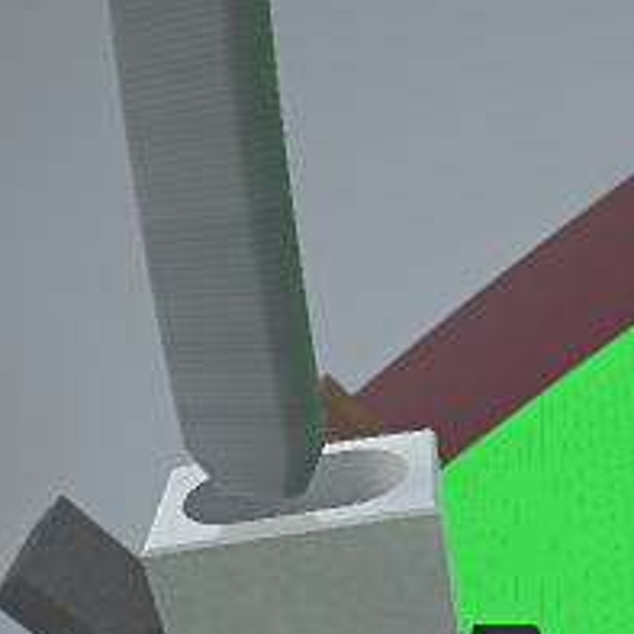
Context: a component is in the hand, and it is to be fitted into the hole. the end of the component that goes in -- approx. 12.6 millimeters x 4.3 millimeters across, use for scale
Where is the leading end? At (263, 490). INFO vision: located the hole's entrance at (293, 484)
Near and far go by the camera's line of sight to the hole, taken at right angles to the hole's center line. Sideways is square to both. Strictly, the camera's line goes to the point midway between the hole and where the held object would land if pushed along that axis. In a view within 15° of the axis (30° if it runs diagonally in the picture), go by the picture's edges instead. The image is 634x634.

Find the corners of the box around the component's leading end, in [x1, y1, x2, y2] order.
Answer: [221, 481, 306, 499]

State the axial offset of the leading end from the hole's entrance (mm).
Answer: 1.3

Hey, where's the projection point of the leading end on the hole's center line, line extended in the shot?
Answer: (290, 469)

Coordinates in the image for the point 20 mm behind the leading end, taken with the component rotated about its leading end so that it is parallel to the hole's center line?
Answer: (213, 234)

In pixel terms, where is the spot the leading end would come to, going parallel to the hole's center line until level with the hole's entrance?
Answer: (266, 505)

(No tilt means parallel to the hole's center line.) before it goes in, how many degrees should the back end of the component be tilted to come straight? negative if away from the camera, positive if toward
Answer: +4°

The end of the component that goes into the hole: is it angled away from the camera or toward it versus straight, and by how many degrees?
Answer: Toward the camera, 4°

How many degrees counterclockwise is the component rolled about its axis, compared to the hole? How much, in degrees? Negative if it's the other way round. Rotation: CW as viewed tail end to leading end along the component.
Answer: -29

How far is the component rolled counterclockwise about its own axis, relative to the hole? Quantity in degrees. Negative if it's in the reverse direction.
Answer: -29

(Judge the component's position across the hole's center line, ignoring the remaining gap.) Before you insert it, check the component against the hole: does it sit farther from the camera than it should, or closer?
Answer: Closer
